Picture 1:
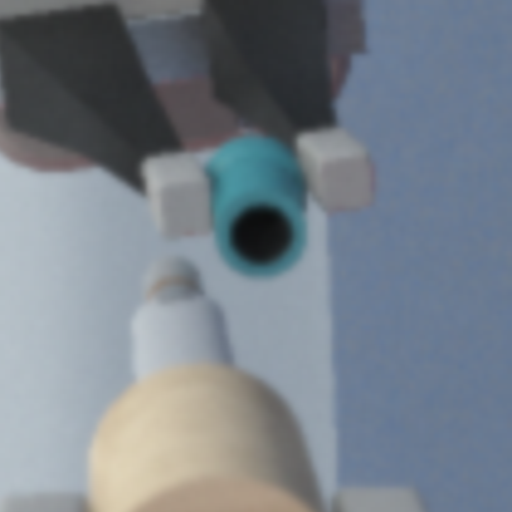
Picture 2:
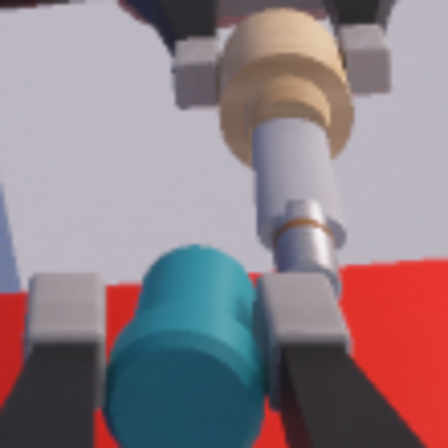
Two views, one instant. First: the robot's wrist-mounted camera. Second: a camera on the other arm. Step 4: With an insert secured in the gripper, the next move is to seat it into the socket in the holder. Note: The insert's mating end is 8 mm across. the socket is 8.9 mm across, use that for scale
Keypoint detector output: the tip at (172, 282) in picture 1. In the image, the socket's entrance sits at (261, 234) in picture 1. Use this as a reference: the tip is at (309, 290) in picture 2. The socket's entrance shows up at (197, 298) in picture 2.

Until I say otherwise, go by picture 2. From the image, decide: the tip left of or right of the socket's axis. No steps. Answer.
right
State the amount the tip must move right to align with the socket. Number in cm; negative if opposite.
-1.31
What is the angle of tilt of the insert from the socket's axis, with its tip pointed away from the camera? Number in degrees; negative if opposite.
+2
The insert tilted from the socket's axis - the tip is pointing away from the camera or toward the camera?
away
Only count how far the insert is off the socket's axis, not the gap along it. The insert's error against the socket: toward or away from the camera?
Away
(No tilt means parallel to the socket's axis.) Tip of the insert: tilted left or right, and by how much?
Right by 3°
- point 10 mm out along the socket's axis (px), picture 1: (265, 259)
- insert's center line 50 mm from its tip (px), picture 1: (194, 433)
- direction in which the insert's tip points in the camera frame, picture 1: [-0.05, -0.23, 0.97]
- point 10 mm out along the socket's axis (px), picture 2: (202, 261)
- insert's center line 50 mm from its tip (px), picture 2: (288, 135)
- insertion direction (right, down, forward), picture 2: [-0.12, 0.24, -0.96]
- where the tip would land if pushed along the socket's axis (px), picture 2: (310, 325)
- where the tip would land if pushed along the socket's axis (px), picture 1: (172, 260)
